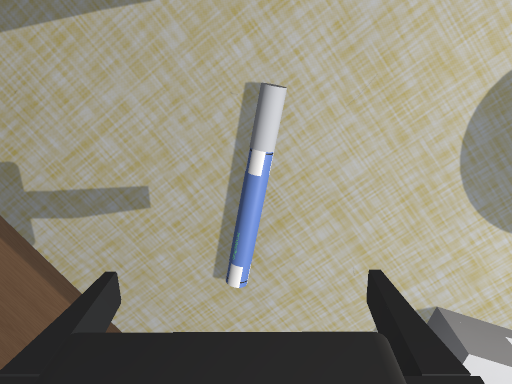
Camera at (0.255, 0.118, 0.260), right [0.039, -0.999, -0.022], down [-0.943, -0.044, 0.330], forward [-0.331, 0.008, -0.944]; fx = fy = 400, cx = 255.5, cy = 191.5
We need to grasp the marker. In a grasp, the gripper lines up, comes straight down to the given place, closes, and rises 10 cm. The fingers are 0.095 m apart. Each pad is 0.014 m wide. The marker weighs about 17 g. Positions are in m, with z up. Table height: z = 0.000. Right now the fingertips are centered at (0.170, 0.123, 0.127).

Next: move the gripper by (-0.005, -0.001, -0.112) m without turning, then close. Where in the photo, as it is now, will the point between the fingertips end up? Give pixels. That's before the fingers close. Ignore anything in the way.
(252, 196)

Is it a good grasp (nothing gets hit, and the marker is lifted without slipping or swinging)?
No.

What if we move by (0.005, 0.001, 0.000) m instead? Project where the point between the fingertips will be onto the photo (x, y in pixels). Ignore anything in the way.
(240, 274)

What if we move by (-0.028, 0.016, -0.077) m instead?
(221, 252)
